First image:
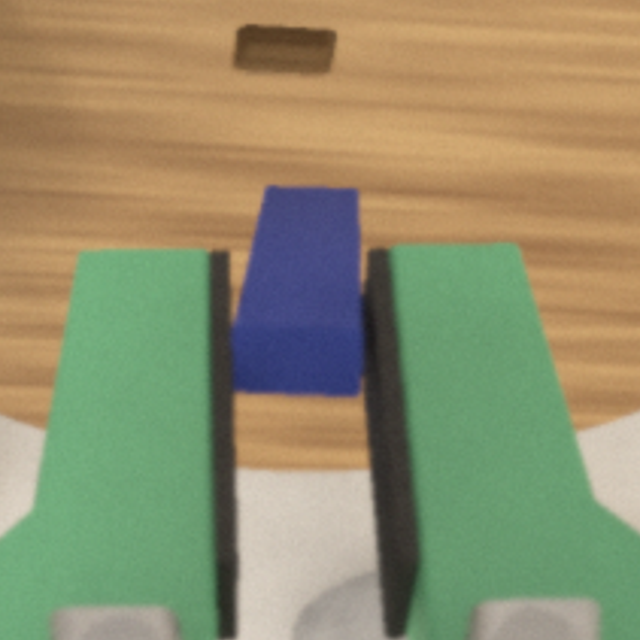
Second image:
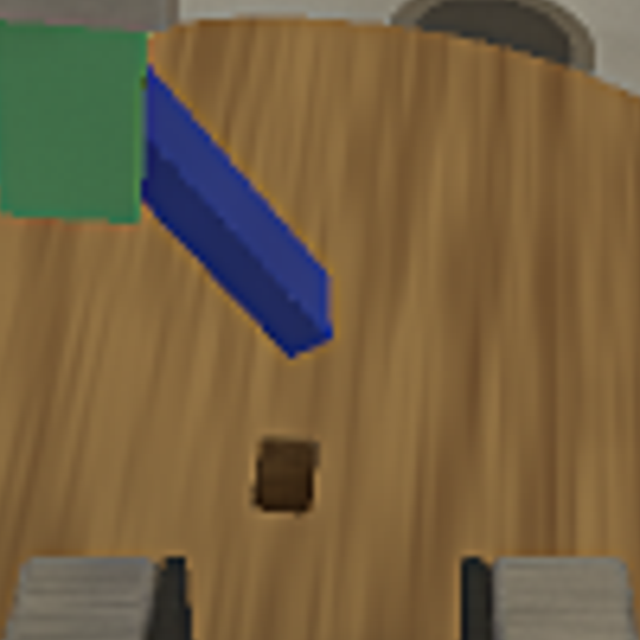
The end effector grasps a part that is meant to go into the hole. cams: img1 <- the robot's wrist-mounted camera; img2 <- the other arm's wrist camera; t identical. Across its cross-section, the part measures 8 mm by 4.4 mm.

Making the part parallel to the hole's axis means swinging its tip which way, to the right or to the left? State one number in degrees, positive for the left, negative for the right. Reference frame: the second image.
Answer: 34
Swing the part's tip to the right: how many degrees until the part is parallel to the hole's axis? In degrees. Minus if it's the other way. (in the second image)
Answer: -34
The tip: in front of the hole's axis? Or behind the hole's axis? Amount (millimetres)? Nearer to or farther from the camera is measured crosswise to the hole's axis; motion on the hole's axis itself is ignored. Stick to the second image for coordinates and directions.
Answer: 1.5 mm behind
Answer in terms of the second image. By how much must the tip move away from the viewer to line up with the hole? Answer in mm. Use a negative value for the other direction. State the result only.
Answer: -1.5
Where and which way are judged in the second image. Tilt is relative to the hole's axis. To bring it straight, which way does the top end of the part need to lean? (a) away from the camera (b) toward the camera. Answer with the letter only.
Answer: a
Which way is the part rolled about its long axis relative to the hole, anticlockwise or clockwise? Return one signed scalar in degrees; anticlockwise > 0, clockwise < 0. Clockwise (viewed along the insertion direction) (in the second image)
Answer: 6
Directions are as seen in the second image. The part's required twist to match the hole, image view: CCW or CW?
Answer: CW
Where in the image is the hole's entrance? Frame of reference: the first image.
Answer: (284, 52)
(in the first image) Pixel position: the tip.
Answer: (311, 212)
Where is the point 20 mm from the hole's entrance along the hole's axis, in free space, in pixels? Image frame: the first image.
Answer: (295, 214)
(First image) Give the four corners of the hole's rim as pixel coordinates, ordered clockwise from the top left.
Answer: (238, 26), (338, 32), (329, 77), (232, 71)
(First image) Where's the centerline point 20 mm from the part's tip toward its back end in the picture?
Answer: (305, 274)
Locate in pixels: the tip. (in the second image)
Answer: (307, 314)
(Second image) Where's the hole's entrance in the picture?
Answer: (285, 473)
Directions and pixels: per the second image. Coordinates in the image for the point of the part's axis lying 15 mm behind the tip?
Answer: (211, 207)
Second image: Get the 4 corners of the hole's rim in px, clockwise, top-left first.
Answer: (260, 435), (318, 441), (310, 513), (251, 507)
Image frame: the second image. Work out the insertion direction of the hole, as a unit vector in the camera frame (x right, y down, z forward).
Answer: [-0.10, 0.58, 0.81]
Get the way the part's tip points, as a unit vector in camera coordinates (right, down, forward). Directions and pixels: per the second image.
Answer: [0.47, 0.42, 0.78]
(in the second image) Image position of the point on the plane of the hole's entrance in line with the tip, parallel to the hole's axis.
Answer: (295, 462)
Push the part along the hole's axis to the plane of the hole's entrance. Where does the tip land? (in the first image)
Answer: (299, 60)
